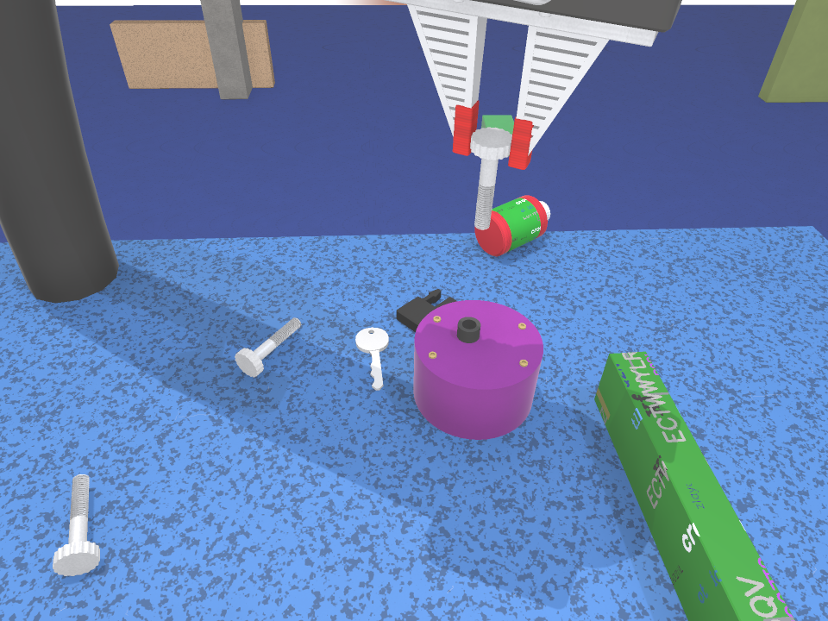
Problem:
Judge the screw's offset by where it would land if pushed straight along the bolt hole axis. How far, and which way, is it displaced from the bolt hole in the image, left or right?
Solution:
1.5 mm right
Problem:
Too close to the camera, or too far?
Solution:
Too far.
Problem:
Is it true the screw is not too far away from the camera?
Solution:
No
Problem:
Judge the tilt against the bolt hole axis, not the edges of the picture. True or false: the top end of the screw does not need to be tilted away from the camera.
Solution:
False
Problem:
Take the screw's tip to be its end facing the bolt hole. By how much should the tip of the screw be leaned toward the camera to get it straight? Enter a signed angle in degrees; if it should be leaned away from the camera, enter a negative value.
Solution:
4.4°
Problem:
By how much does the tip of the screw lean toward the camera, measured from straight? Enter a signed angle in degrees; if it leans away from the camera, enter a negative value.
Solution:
-4.4°
